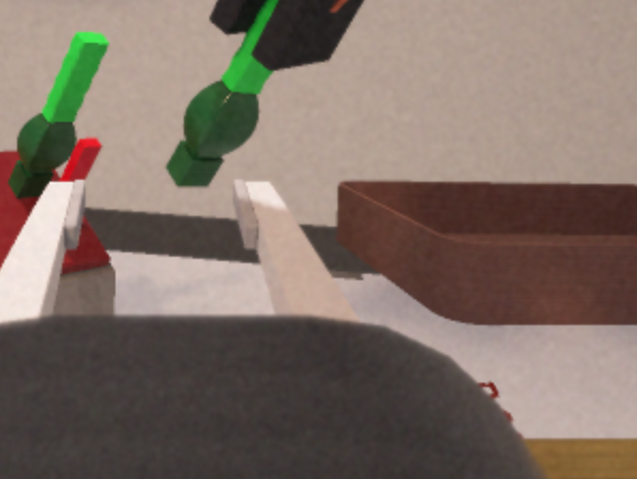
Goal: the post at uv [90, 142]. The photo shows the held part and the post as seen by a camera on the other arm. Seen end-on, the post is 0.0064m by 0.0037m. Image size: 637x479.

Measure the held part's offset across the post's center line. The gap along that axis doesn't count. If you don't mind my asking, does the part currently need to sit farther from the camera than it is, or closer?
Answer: farther
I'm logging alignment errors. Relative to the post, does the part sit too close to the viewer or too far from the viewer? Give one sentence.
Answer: It sits too close to the viewer.
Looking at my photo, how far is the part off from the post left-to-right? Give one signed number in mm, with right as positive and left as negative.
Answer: +29 mm
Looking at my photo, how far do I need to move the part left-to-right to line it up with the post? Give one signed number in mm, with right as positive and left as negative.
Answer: -29 mm
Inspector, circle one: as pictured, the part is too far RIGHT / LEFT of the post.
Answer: Right
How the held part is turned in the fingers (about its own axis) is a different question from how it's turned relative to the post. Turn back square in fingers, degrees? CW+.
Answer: -15°
